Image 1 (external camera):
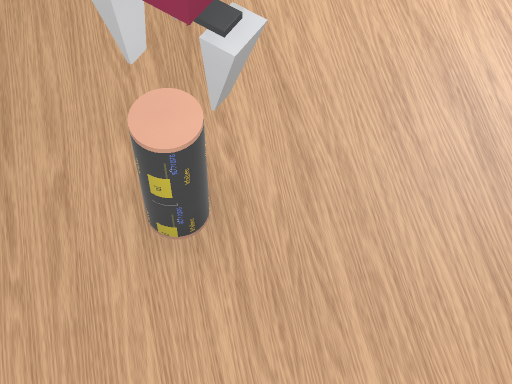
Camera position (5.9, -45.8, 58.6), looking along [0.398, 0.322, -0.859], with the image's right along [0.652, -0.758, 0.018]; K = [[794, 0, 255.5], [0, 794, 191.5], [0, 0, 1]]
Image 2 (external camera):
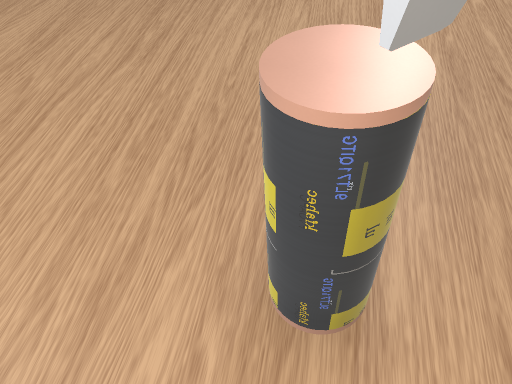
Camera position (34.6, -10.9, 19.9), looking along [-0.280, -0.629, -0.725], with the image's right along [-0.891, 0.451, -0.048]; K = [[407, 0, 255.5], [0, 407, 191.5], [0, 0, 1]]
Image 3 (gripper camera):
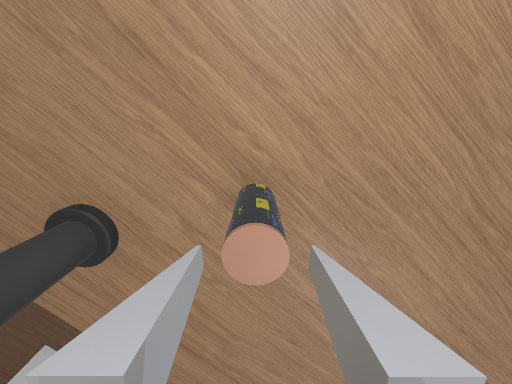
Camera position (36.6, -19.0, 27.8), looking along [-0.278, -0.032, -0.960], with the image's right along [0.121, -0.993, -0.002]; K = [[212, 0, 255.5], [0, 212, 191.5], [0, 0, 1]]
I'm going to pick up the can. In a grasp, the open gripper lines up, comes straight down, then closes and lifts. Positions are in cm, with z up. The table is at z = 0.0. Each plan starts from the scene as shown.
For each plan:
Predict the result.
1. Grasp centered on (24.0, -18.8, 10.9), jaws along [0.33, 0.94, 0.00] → It slips out as the fingers close.
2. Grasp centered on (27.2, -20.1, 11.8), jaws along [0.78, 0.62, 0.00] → It's held firmly, and lifts cleanly.
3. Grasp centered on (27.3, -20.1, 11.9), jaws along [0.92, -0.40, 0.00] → It's held firmly, and lifts cleanly.
